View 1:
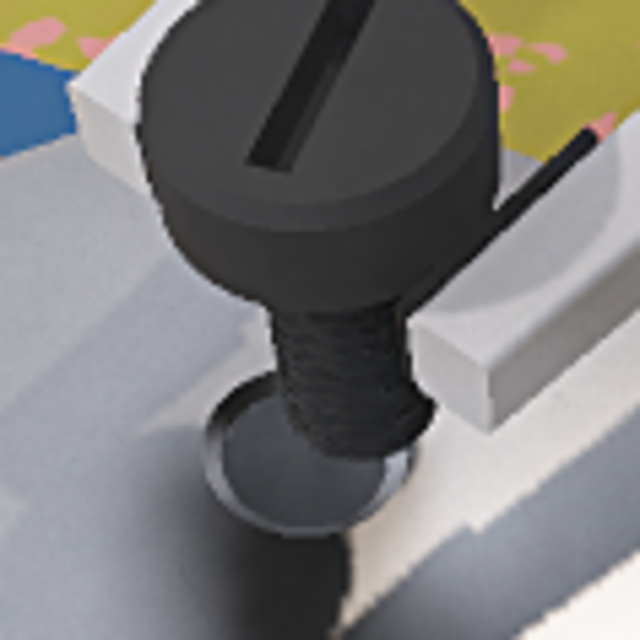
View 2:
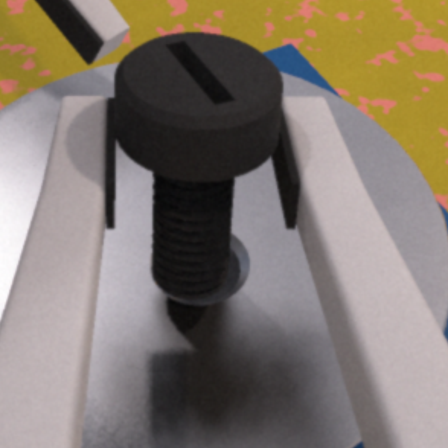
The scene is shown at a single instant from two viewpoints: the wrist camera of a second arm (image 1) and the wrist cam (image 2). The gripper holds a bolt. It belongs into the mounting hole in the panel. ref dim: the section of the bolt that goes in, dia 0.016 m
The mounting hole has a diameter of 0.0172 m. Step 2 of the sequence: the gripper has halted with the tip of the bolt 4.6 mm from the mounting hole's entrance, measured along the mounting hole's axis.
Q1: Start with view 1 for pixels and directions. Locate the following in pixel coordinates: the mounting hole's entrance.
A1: (304, 449)
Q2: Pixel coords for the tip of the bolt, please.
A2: (363, 400)
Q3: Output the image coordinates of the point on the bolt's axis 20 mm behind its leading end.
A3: (345, 282)
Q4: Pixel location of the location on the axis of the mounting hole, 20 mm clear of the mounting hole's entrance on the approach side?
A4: (310, 330)
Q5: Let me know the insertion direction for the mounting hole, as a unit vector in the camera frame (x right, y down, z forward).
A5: [-0.03, 0.54, 0.84]
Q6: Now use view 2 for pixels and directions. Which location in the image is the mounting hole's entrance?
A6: (199, 262)
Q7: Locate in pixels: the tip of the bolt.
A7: (189, 272)
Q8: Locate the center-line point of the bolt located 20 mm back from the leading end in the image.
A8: (193, 195)
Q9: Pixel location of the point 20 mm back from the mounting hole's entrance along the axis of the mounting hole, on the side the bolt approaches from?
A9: (195, 196)
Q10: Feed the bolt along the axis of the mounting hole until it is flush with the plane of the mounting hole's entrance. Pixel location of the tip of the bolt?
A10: (190, 287)
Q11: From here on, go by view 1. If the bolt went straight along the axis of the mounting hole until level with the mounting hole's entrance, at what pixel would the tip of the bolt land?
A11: (361, 427)
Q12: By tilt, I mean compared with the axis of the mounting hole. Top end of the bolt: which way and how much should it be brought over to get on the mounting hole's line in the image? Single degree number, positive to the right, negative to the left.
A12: 8°
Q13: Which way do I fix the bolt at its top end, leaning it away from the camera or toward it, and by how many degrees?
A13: Away from the camera, 2°
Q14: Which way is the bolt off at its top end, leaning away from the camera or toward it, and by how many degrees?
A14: Toward the camera, 2°
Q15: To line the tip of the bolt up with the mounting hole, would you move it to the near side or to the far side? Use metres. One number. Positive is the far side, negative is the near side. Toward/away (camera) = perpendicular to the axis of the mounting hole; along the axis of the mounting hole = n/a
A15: -0.0033
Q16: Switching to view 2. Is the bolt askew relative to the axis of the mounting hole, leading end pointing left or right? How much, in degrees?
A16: Left, 5°
